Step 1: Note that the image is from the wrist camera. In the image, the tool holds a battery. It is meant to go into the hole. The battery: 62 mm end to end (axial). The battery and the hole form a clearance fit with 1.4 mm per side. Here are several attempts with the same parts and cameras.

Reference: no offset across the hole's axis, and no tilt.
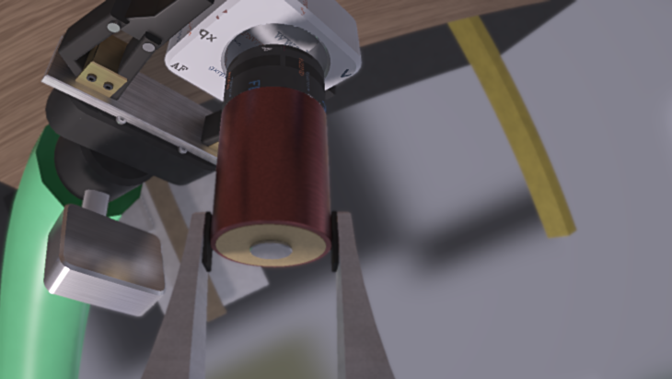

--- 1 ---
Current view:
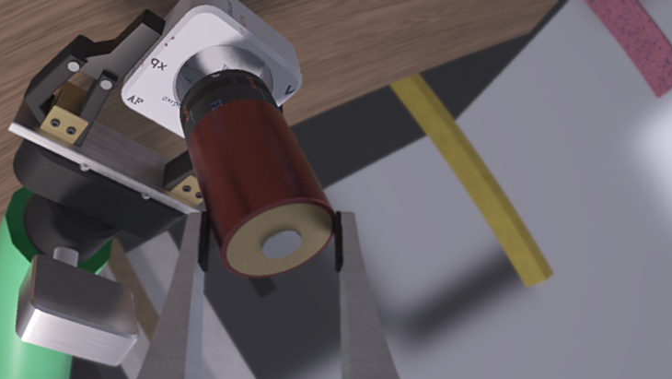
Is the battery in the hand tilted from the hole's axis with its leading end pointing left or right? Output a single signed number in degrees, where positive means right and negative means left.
-12

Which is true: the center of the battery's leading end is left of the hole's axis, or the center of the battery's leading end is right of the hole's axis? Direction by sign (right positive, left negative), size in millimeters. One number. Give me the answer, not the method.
0.5
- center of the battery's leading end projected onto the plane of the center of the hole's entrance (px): [224, 87]
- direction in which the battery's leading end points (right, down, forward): [-0.33, -0.78, 0.53]

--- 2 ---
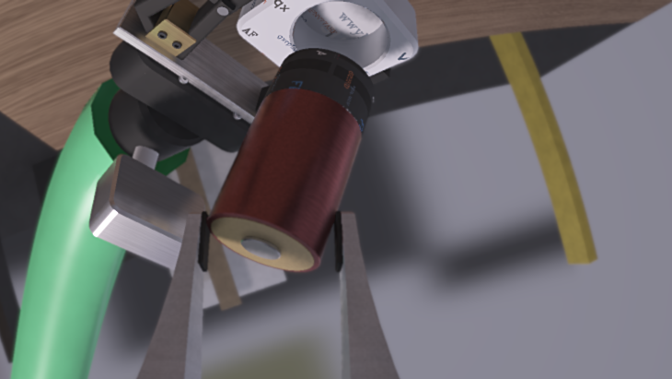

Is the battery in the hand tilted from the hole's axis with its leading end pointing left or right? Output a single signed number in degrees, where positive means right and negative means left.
12

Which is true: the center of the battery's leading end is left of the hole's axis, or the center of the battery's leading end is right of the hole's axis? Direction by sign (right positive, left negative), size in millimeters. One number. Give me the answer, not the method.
-3.1
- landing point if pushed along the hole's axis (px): [331, 33]
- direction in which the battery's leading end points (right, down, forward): [0.32, -0.88, 0.35]

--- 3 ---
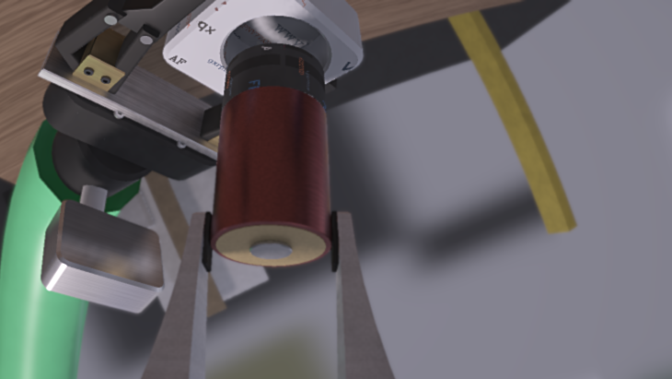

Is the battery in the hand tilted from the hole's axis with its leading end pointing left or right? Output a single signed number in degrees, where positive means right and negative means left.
0
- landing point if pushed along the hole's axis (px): [275, 63]
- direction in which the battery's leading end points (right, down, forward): [0.00, -0.93, 0.36]

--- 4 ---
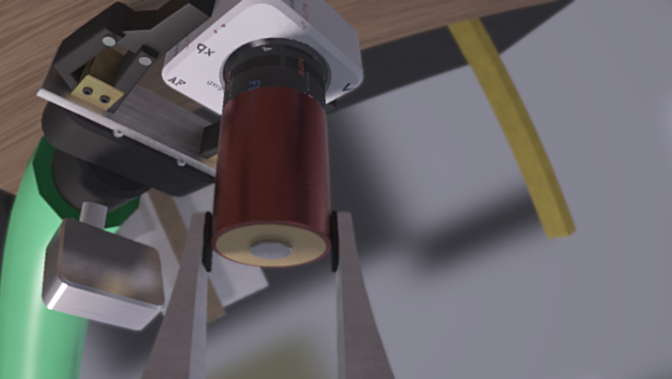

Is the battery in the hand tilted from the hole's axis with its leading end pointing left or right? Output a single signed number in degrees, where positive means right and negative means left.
0

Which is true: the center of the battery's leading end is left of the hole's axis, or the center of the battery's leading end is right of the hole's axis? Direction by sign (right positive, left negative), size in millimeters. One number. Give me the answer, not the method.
-0.1
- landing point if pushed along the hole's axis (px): [275, 78]
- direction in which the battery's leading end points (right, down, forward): [0.00, -0.93, 0.37]
